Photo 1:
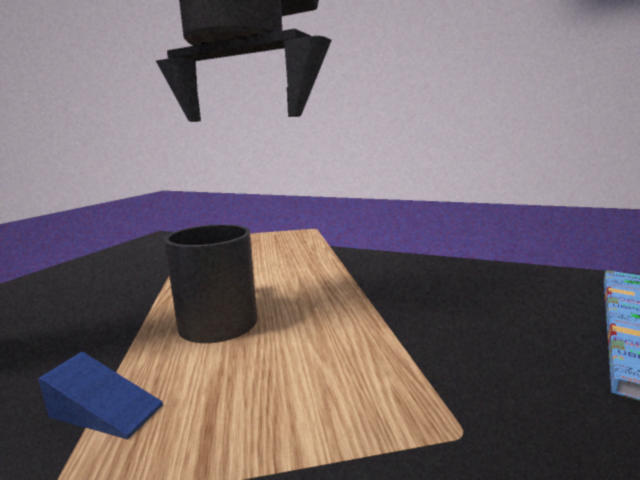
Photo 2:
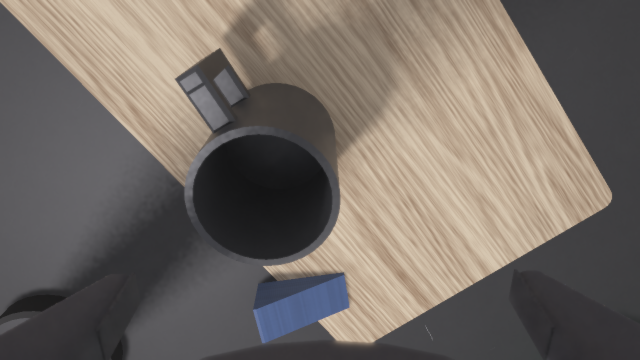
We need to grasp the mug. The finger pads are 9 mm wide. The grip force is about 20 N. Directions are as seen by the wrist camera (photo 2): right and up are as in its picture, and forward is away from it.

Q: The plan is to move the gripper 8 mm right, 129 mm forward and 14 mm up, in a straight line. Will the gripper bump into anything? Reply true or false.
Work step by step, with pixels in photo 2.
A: Path of the gripper's tip: [324, 285] to [338, 201]
Height above the table: 170 mm to 47 mm
After 109 mm, a finger hits the mug at [209, 234].
Answer: true

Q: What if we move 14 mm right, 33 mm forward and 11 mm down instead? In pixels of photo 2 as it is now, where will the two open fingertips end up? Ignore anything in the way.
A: [222, 299] and [511, 297]

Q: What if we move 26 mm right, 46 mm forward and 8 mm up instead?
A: [265, 232] and [530, 230]

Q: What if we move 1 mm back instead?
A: [136, 288] and [513, 285]

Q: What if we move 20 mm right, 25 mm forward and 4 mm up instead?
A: [239, 253] and [543, 251]

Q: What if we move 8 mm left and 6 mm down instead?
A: [107, 310] and [479, 308]
